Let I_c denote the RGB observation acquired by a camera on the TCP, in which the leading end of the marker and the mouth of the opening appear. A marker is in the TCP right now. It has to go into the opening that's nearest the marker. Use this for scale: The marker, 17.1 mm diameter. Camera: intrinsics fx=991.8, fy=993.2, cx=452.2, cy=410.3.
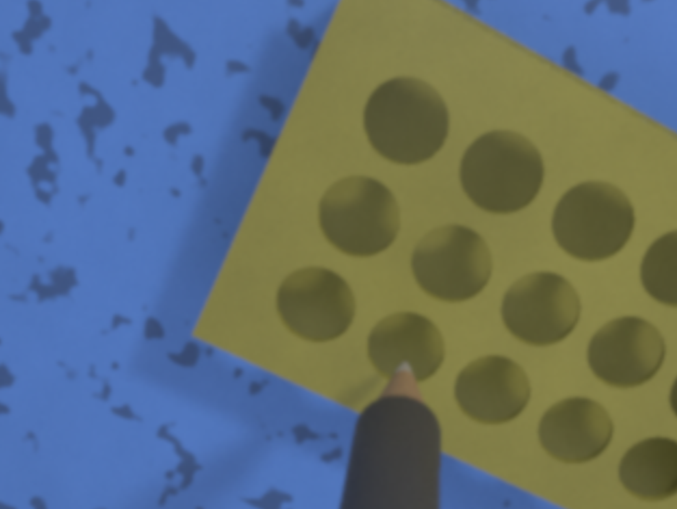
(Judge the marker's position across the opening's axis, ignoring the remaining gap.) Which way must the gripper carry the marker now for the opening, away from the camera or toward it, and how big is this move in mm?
Toward the camera, 1.4 mm.

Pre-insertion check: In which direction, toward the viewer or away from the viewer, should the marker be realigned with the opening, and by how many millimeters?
Toward the viewer, 1.4 mm
